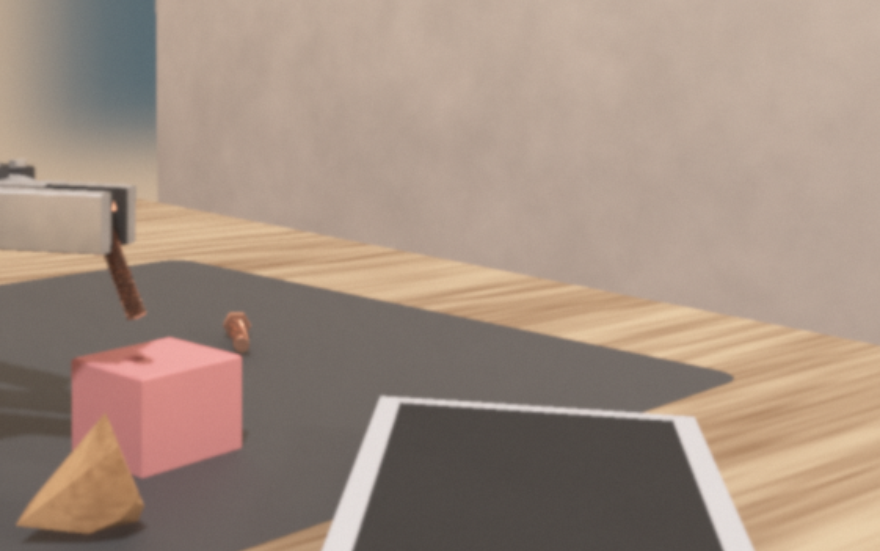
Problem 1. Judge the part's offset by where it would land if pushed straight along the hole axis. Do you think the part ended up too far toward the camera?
Yes
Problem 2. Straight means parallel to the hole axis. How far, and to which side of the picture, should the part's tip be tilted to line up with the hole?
20.1° to the left
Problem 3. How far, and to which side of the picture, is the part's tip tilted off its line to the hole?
20.1° to the right
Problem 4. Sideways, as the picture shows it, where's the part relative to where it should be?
Too far right
